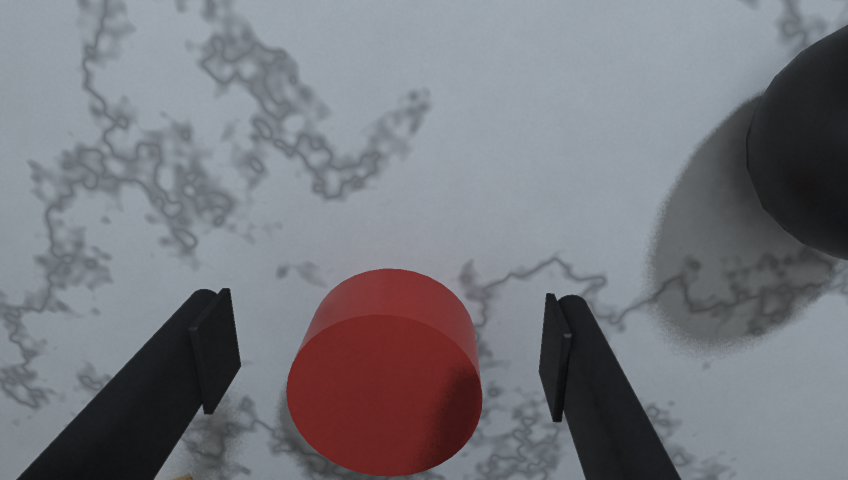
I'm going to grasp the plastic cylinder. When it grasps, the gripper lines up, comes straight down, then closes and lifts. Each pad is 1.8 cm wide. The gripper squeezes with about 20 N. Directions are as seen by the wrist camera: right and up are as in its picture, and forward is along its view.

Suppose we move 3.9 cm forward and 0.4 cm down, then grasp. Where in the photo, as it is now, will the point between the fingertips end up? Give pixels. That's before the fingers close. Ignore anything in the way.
[396, 322]

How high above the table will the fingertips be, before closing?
3.4 cm

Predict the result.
The fingers miss it, and close on air.

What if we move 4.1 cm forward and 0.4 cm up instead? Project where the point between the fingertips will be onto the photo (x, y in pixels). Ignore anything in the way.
[397, 289]

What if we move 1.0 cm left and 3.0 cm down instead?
[339, 476]

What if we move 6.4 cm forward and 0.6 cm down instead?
[401, 316]

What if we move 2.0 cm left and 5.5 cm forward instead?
[334, 299]
